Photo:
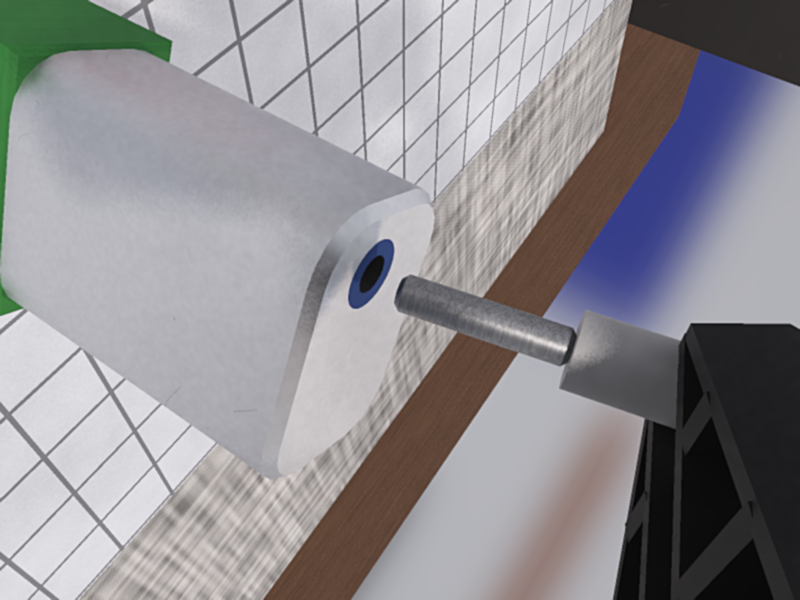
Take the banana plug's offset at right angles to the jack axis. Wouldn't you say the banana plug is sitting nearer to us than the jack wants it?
Yes
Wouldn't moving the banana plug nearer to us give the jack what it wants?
No
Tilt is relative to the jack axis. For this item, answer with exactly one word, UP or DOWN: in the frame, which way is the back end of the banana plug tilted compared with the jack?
UP
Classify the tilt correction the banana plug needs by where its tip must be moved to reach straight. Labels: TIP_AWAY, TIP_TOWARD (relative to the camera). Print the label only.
TIP_AWAY
